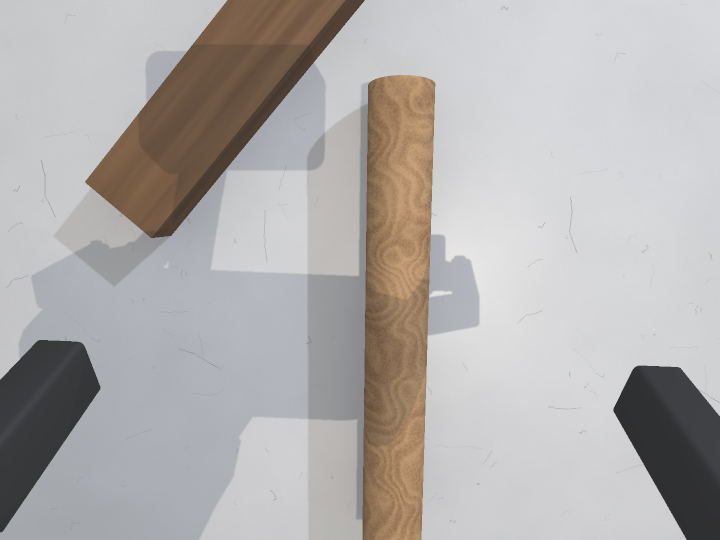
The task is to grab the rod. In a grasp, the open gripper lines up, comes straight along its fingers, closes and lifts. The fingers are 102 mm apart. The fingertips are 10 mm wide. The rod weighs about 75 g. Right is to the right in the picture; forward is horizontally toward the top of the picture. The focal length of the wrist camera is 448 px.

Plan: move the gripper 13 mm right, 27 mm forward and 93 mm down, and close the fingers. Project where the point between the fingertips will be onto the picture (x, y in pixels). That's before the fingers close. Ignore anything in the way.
(395, 225)

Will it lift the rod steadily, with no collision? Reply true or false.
false

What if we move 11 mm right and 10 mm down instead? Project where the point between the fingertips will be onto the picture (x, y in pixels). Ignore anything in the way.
(410, 361)

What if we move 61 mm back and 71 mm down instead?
(360, 466)

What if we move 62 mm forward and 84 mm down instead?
(360, 129)

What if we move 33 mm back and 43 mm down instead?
(359, 429)
